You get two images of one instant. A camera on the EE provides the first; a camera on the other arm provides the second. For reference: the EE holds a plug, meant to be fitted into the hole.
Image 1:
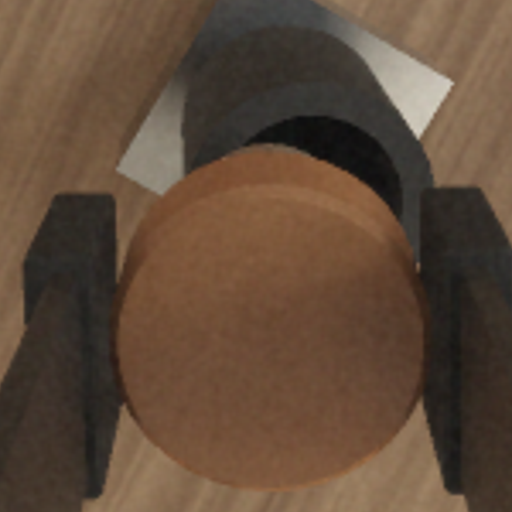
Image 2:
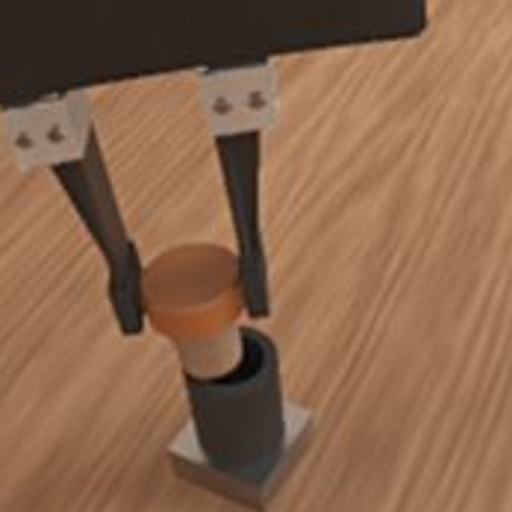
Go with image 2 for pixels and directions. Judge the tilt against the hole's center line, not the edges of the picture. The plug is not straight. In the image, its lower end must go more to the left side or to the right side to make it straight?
left

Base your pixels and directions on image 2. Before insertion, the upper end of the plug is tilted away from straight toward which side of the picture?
Left

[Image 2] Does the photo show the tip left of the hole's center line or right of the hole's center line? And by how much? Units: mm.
Left, 5.5 mm
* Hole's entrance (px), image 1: (310, 205)
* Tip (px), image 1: (267, 221)
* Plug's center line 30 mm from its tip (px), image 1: (270, 329)
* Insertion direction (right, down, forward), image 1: [-0.05, -0.15, 0.99]
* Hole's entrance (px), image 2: (229, 359)
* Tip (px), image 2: (210, 354)
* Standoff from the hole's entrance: 3.2 mm
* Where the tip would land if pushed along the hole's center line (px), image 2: (212, 361)
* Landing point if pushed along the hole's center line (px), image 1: (265, 212)
